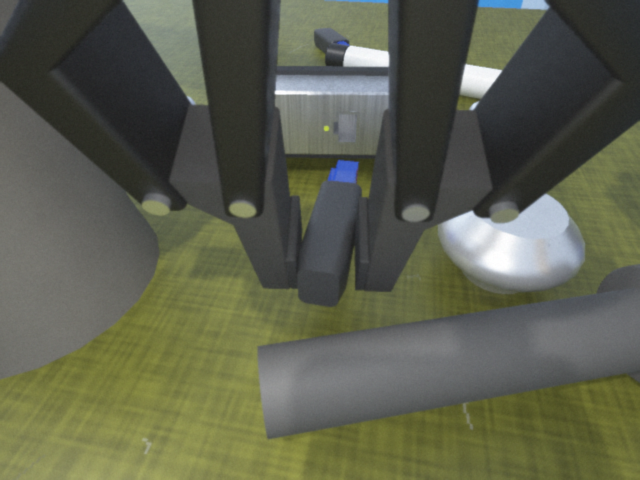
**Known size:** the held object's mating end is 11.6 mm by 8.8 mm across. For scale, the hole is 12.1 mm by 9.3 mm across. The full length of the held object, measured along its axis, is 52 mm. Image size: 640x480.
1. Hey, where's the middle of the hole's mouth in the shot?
(347, 128)
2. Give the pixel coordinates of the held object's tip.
(347, 175)
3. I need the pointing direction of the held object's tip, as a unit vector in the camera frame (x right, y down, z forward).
[0.19, -0.65, 0.73]
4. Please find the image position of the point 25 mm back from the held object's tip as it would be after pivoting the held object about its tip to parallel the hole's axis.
(349, 222)
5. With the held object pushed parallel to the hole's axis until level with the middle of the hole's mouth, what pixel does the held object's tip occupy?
(345, 127)
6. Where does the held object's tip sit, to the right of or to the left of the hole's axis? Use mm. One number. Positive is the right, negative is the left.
-0.6
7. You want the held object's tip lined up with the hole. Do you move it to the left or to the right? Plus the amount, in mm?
0.6 mm right
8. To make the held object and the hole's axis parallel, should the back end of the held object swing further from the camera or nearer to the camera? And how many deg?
1.4° further
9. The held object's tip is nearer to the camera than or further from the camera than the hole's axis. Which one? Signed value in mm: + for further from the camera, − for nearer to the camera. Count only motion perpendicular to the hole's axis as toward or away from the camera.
-0.7
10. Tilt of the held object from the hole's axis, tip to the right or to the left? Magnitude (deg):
8.9° right
